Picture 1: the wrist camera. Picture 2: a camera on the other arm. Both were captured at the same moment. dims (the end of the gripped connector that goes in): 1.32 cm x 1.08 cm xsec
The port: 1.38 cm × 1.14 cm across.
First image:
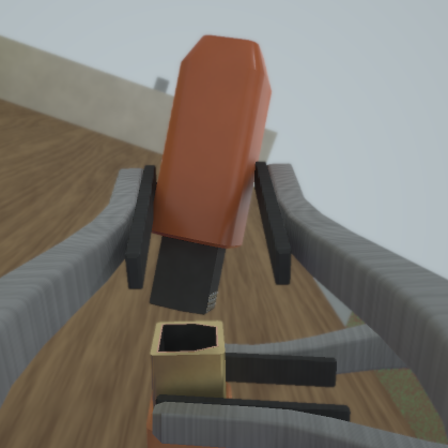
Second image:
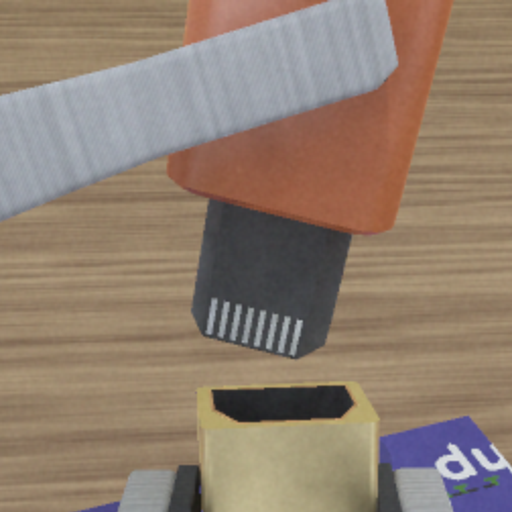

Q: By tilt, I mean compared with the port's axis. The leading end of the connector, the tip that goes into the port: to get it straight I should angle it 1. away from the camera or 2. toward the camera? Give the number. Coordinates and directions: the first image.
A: 1

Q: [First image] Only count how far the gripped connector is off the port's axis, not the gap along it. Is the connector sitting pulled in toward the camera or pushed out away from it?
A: Pulled in toward the camera, 2 mm.

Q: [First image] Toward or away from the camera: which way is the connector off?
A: Toward the camera

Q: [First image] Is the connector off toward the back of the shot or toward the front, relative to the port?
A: Toward the front

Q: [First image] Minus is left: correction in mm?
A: 1 mm

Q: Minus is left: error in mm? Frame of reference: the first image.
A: -1 mm

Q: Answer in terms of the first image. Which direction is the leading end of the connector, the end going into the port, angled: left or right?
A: left

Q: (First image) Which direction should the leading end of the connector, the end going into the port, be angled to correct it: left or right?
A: right
